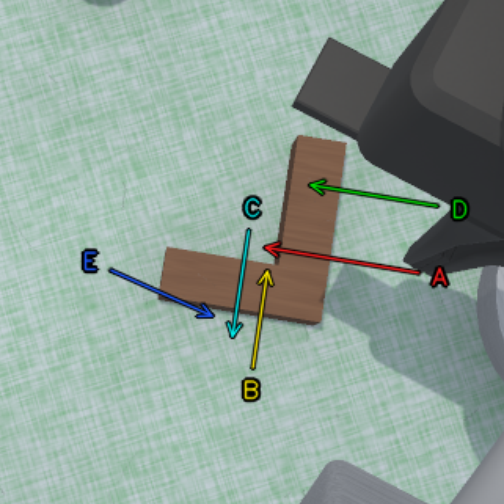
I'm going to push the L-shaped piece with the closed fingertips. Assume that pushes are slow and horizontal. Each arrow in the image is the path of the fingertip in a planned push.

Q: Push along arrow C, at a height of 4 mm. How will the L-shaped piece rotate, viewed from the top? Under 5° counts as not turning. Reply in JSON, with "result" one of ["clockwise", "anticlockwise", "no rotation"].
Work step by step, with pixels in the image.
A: The push goes from (248, 230) to (232, 336).
In the image, it goes mostly down.
The center of mass is at (272, 250).
The push's line passes left of the center of mass.
Pushing down, left of the center of mass, turns it counterclockwise.
Answer: {"result": "anticlockwise"}
